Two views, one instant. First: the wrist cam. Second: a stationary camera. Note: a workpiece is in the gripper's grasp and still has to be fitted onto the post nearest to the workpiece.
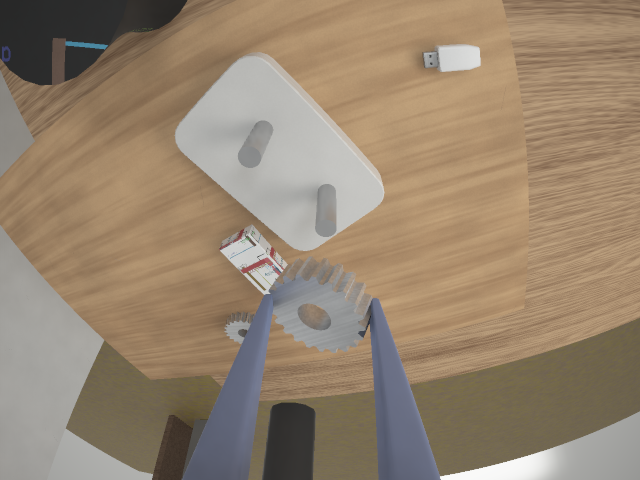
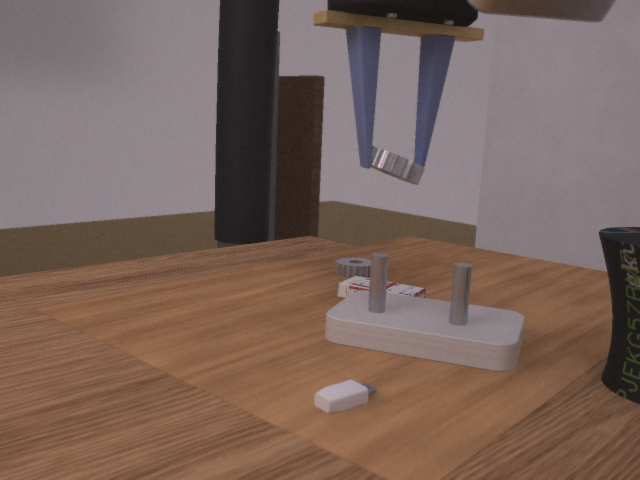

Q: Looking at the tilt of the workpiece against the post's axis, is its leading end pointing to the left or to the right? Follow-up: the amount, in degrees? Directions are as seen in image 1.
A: 20 degrees right
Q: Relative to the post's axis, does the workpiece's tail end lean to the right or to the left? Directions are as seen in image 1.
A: left
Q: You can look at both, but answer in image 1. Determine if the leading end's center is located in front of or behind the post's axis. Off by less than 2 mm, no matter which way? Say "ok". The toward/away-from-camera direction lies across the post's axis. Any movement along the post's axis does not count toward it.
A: in front
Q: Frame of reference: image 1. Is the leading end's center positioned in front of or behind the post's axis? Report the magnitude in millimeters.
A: 4.9 mm in front
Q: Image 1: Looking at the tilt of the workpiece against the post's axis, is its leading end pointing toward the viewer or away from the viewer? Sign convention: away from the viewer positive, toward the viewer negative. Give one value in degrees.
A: 4
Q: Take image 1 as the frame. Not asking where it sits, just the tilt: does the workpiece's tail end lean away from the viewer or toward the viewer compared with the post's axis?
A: toward
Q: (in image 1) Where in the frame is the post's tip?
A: x=325, y=228
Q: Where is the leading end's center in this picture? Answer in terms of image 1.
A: x=325, y=298
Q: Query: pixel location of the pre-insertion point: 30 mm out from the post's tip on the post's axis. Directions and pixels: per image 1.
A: x=324, y=275
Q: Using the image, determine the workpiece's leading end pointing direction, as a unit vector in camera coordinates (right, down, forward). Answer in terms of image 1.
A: [0.39, -0.52, 0.76]
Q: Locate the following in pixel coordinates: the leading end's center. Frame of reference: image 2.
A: x=389, y=173
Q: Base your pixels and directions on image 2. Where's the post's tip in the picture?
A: x=379, y=254
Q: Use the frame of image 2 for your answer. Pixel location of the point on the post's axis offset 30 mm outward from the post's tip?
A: x=383, y=201
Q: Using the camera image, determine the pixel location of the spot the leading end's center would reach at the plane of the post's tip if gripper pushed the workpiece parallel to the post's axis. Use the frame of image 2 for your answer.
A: x=383, y=256
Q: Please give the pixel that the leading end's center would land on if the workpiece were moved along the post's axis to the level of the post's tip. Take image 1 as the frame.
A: x=327, y=219
